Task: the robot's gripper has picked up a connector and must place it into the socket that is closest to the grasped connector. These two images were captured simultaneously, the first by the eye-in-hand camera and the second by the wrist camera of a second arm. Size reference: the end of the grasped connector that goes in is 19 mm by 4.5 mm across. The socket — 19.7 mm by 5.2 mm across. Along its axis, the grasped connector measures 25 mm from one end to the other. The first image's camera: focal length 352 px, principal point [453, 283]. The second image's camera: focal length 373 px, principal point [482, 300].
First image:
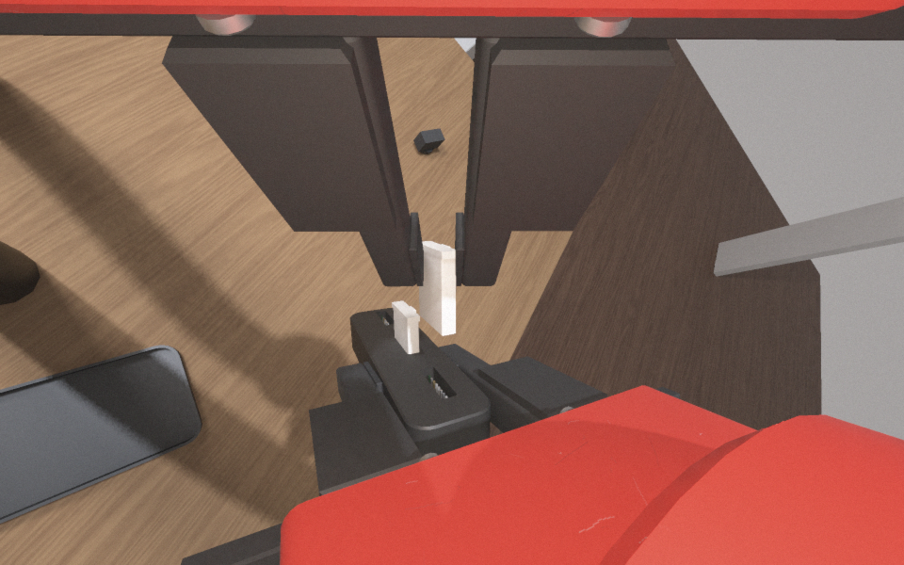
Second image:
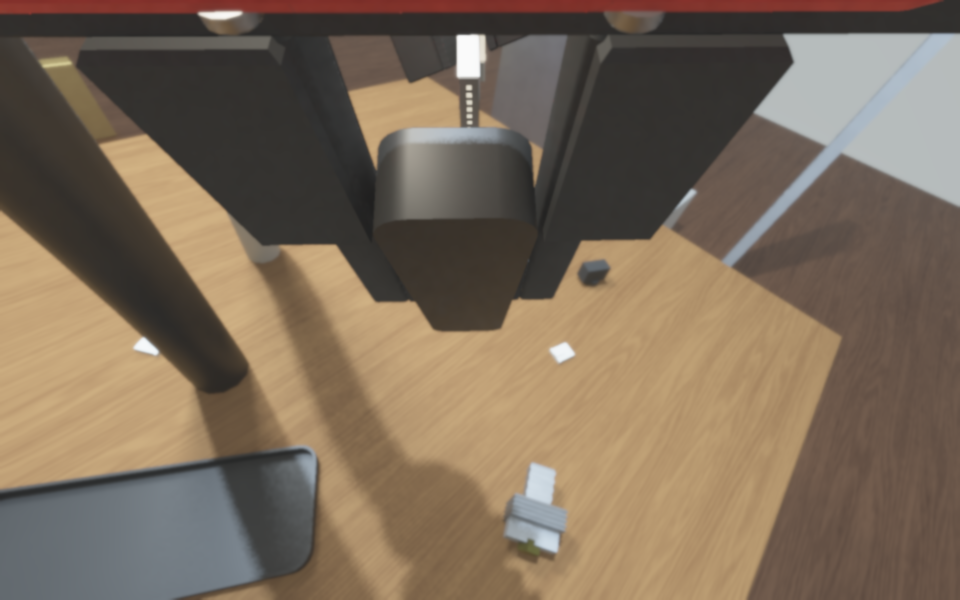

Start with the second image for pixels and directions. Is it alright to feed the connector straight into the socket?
Yes. It's lined up and straight, so guide it straight in.
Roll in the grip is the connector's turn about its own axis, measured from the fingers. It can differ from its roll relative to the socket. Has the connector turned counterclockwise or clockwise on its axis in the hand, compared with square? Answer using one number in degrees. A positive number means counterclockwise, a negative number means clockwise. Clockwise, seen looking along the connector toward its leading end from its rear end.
25
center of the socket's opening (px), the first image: [437, 381]
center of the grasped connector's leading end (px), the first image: [436, 324]
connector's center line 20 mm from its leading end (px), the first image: [435, 261]
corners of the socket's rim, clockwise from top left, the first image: [419, 369], [433, 366], [457, 395], [442, 399]
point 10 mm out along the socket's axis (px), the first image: [436, 353]
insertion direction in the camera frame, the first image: [0.00, 0.96, 0.26]
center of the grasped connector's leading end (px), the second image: [469, 112]
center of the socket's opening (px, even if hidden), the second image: [470, 193]
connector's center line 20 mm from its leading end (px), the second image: [468, 41]
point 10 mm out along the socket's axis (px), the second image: [470, 152]
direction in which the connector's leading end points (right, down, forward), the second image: [0.02, 0.97, -0.25]
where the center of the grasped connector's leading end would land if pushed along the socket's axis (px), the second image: [470, 193]
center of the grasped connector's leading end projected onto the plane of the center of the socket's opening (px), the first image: [437, 381]
